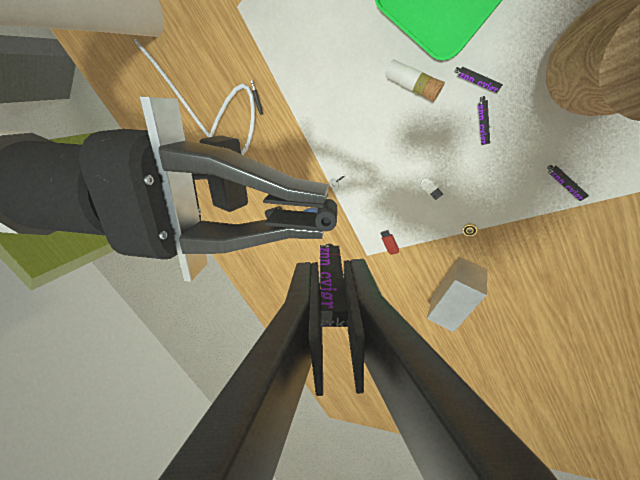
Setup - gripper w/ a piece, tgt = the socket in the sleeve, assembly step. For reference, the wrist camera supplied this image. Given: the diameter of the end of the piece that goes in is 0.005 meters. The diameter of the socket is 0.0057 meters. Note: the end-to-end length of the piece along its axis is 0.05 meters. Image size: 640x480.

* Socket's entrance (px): (325, 221)
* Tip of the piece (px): (328, 246)
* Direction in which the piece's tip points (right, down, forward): [-0.02, -0.45, 0.89]
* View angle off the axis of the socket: 23°
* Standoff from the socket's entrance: 22 mm
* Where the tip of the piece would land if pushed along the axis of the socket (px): (330, 228)
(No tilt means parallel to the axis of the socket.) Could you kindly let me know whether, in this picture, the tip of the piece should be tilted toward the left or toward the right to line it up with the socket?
The tip should be tilted toward the right.
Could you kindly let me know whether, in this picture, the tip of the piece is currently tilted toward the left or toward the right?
The tip is tilted toward the left.
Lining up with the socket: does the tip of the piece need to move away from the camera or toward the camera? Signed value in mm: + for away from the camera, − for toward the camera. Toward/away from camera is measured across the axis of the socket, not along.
-3
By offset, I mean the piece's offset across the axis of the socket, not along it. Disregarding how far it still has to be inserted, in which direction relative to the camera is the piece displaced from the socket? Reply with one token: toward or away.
away
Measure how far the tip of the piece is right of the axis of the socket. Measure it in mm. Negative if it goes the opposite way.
+3
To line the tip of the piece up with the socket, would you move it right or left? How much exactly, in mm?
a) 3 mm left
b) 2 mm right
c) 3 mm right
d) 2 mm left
a
